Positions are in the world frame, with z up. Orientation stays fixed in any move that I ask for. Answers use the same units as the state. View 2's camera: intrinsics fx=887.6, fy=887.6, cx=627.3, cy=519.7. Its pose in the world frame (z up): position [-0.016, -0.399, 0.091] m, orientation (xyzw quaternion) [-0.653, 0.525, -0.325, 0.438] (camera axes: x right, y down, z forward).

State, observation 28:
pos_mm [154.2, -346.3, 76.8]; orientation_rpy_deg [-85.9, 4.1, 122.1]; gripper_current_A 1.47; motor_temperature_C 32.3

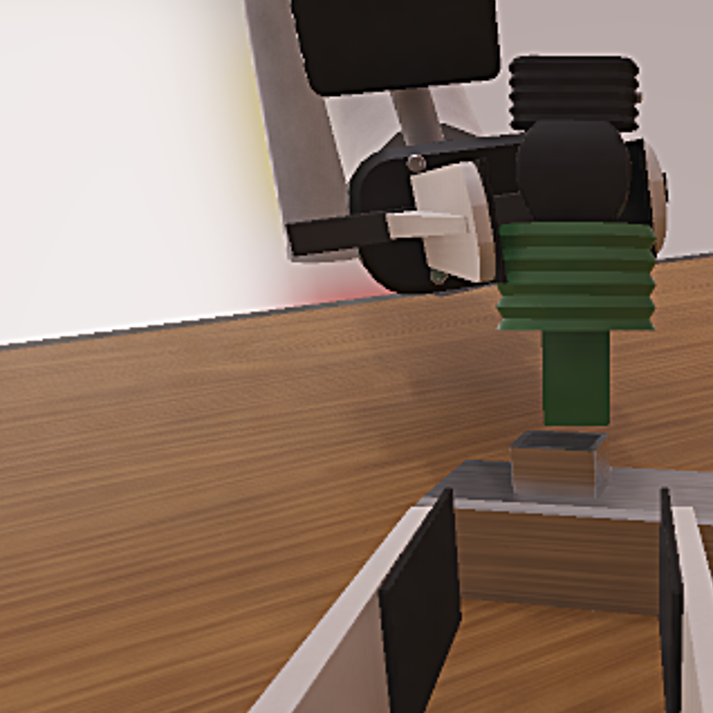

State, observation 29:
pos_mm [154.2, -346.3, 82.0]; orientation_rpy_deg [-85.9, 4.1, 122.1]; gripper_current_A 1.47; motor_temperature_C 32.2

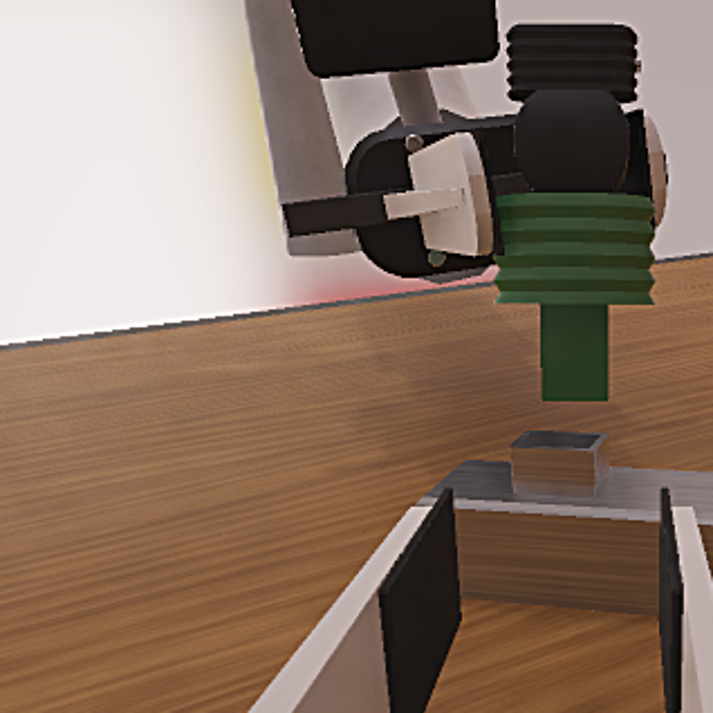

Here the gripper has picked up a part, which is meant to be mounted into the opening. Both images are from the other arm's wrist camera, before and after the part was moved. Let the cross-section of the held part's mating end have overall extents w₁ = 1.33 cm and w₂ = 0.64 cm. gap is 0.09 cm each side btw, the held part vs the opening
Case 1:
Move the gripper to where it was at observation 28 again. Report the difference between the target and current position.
[0.0, 0.0, -5.2]

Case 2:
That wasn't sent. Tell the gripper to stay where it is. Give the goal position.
[154.2, -346.3, 82.0]

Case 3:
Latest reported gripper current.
1.47 A
